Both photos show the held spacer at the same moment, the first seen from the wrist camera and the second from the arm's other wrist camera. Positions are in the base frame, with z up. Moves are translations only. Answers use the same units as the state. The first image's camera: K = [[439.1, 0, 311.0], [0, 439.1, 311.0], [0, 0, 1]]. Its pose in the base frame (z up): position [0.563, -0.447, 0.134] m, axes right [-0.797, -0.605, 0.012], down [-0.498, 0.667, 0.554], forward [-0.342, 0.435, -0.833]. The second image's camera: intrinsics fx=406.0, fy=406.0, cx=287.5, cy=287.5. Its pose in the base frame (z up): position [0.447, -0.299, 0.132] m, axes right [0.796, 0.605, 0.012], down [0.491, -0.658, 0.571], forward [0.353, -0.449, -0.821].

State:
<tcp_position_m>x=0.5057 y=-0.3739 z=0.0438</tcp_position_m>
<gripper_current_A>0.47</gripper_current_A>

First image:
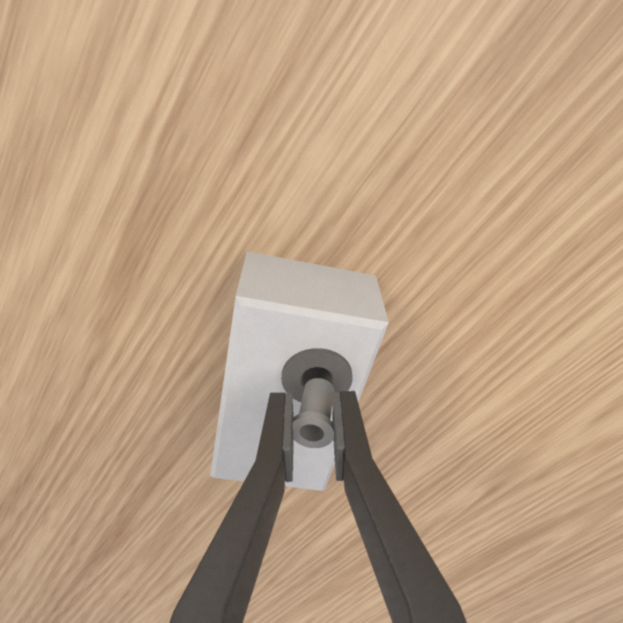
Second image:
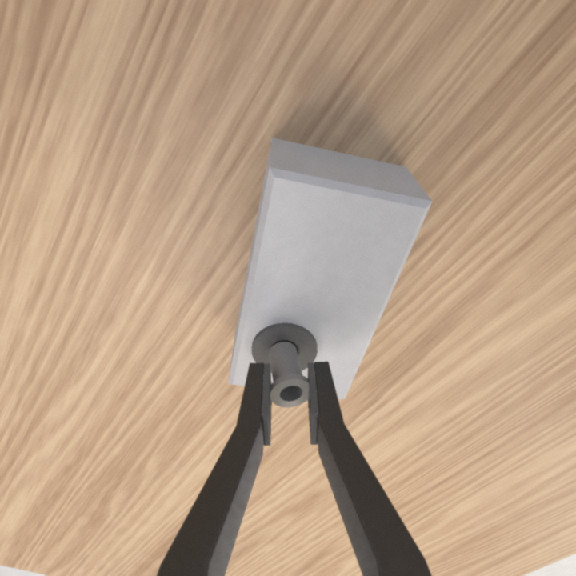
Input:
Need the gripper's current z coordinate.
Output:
0.0438
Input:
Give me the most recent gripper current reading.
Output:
0.47 A
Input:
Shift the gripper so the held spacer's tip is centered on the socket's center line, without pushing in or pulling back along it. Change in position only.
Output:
x=0.0018 y=-0.0011 z=0.0000
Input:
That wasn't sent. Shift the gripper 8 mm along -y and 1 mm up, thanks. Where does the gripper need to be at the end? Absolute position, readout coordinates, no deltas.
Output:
x=0.5057 y=-0.3819 z=0.0448
